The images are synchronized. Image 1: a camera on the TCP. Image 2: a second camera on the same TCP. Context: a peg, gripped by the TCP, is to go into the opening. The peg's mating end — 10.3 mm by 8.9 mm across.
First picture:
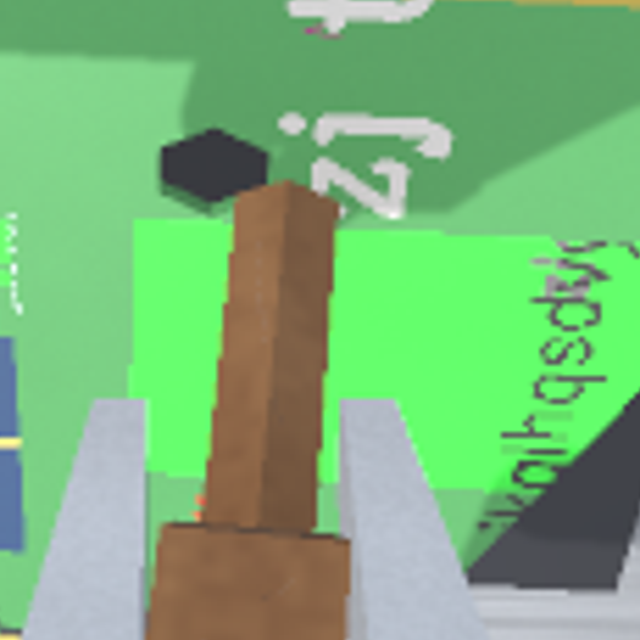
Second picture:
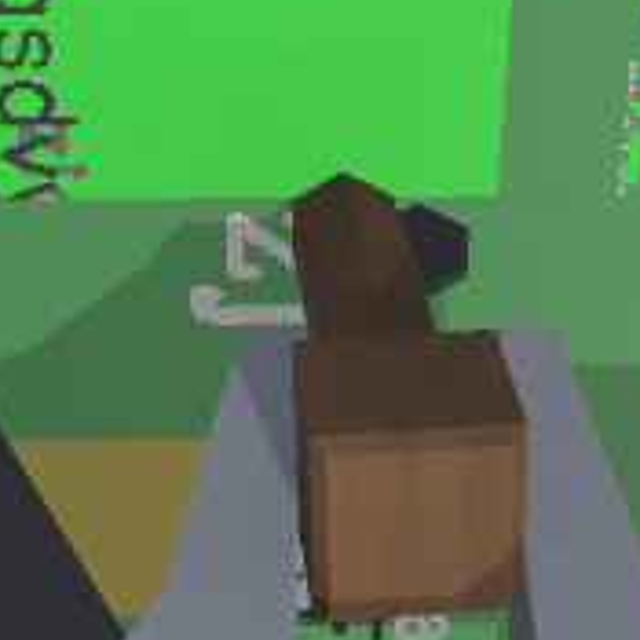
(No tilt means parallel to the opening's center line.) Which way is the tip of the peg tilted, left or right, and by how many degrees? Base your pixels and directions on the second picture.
Left, 4 degrees

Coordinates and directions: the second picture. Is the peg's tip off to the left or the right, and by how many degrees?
The left, 4°

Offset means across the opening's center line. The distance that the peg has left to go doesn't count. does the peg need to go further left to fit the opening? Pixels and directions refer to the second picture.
no

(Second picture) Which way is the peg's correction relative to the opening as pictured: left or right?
Right

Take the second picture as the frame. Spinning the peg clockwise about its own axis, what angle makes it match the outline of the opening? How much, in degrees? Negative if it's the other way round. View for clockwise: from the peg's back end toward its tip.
1

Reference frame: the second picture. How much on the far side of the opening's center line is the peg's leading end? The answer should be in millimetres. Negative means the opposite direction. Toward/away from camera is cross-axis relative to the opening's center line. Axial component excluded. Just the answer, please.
-5

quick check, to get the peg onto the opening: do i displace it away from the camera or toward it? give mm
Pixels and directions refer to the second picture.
away from the camera, 5 mm

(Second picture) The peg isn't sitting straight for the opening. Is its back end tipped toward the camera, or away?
Toward

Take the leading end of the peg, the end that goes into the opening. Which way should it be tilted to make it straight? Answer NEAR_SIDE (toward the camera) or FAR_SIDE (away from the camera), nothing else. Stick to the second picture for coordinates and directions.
NEAR_SIDE
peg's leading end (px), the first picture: (286, 215)
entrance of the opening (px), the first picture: (213, 173)
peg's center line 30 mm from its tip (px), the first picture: (258, 526)
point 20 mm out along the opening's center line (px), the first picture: (204, 351)
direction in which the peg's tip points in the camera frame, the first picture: [0.10, -0.80, 0.59]
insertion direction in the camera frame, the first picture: [0.05, -0.71, 0.70]
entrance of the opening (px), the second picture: (415, 254)
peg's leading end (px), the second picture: (343, 225)
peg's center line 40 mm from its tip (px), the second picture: (404, 465)
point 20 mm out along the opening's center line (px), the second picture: (435, 393)
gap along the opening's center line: 1 mm
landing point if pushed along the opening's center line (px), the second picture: (342, 219)
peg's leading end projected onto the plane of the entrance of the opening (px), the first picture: (286, 207)
